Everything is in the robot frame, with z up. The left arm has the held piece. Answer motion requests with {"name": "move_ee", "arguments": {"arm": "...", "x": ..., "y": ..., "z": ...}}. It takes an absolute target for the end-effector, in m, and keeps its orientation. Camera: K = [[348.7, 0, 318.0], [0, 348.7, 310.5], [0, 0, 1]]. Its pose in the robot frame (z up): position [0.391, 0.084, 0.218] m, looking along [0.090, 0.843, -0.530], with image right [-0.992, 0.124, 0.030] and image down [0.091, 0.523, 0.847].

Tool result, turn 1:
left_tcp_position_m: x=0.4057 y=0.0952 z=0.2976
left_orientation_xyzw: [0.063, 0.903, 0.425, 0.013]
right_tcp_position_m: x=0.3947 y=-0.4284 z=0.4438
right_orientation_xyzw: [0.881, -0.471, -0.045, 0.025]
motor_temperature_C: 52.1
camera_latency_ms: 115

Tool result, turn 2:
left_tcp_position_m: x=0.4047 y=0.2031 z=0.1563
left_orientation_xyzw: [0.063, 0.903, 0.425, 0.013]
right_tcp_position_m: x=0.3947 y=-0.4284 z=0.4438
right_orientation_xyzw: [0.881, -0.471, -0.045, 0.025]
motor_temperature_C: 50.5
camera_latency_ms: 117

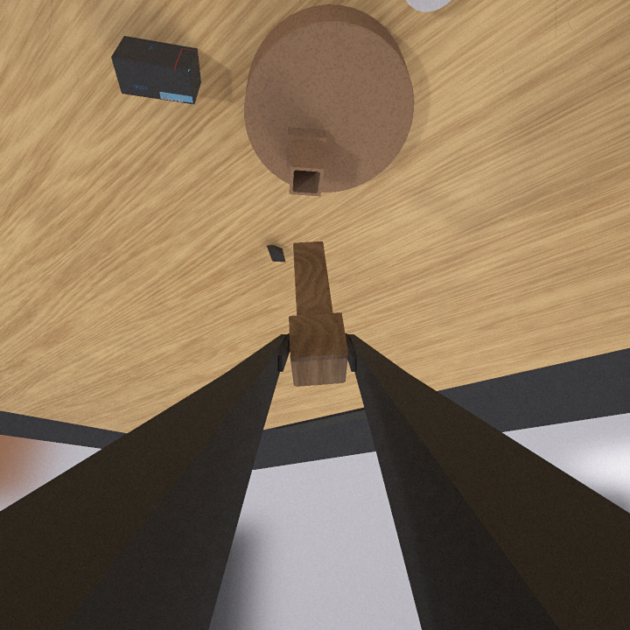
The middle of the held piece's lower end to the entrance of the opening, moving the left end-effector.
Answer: {"name": "move_ee", "arguments": {"arm": "left", "x": 0.4059, "y": 0.2083, "z": 0.0999}}

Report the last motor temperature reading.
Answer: 50.5 C

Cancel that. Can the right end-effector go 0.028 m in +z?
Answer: {"name": "move_ee", "arguments": {"arm": "right", "x": 0.3947, "y": -0.4284, "z": 0.4718}}

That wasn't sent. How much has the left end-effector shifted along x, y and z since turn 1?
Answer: x=-0.0010 y=0.1079 z=-0.1413
